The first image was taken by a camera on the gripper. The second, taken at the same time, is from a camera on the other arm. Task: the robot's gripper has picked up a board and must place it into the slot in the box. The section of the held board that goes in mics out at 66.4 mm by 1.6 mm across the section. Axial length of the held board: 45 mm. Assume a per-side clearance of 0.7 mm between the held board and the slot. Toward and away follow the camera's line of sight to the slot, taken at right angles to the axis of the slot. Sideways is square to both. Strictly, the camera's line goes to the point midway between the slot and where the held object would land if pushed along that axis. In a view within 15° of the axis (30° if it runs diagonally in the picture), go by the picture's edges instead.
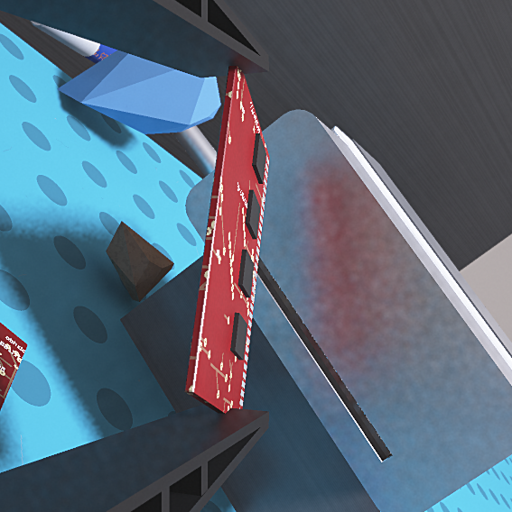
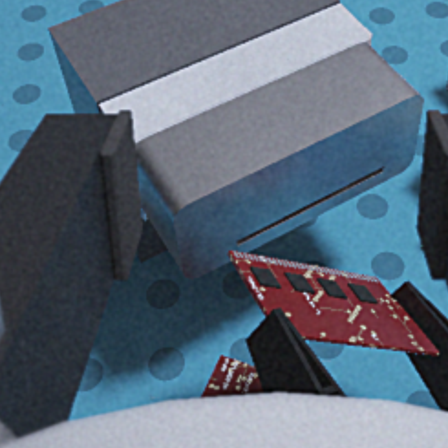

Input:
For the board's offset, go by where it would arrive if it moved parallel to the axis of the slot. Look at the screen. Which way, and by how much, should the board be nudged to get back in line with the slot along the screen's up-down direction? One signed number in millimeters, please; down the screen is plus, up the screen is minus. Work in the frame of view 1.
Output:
+17.4 mm
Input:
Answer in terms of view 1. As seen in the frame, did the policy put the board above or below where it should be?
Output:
Above
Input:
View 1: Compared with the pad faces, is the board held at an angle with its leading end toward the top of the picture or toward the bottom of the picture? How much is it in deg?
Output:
20 degrees down
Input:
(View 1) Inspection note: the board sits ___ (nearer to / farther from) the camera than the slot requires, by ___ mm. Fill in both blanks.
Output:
Farther from, 7.0 mm
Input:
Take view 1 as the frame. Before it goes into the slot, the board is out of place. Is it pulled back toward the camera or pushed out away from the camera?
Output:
Pushed out
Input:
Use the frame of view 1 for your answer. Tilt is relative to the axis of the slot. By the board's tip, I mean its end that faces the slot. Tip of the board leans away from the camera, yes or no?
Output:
Yes
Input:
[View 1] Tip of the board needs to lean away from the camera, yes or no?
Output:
No
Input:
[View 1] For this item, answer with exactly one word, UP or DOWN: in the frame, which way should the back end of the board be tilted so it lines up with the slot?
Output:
DOWN
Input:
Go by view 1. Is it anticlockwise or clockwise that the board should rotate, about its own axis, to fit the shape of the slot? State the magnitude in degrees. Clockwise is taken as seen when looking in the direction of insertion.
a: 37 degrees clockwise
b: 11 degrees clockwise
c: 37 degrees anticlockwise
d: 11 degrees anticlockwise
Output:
c
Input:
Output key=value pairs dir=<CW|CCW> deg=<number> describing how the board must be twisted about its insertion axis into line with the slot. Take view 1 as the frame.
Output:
dir=CCW deg=37
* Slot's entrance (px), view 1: (313, 347)
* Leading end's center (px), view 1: (253, 282)
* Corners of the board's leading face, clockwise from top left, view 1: (263, 161), (269, 161), (241, 418), (234, 417)
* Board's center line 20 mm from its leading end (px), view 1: (237, 254)
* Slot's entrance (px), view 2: (313, 204)
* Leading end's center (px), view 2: (306, 265)
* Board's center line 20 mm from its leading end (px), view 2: (330, 299)
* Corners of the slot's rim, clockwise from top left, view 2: (237, 241), (384, 166), (383, 171), (237, 245)
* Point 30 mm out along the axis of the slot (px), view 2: (357, 260)
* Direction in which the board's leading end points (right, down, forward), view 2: [-0.39, -0.48, 0.79]
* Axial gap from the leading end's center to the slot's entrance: 23.8 mm
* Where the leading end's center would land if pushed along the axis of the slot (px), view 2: (272, 220)
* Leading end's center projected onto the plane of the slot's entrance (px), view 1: (284, 284)
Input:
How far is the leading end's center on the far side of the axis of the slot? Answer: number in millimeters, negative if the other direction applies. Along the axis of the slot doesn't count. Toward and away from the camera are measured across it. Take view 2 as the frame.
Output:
-9.6
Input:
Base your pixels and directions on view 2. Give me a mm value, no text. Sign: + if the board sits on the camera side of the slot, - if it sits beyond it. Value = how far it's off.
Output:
9.6
